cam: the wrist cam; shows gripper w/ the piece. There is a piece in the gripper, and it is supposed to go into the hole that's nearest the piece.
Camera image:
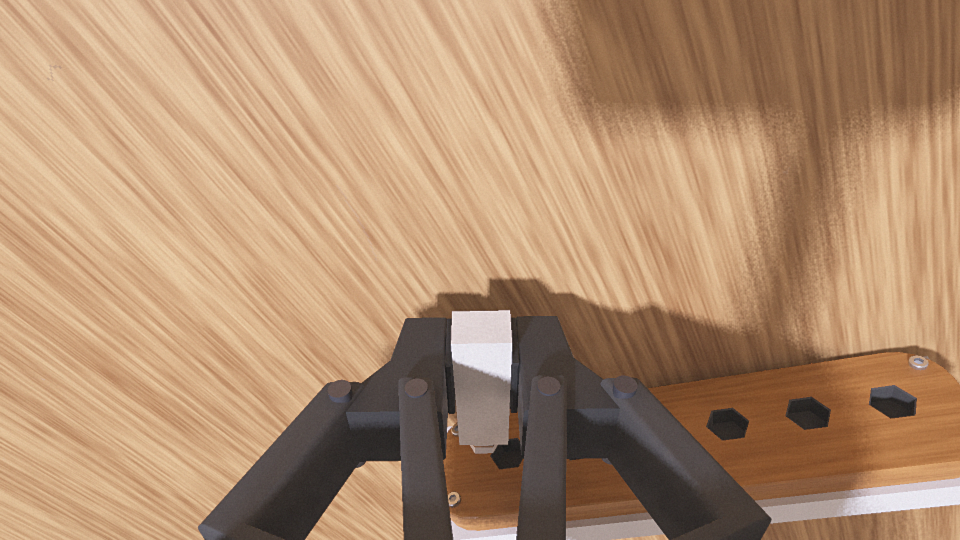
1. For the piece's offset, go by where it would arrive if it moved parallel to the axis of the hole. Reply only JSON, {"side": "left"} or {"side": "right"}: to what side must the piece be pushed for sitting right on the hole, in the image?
{"side": "right"}

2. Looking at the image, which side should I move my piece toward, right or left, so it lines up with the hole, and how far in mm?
Right, 5 mm

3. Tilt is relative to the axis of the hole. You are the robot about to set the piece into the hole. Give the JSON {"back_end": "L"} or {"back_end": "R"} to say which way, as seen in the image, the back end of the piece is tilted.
{"back_end": "R"}

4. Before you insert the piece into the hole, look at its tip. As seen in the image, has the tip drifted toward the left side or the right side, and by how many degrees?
The left side, 12 degrees

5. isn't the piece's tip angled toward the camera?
no

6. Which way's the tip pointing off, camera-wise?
Away from the camera.

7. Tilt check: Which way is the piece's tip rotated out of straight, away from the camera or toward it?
The tip is rotated 11° away from the camera.
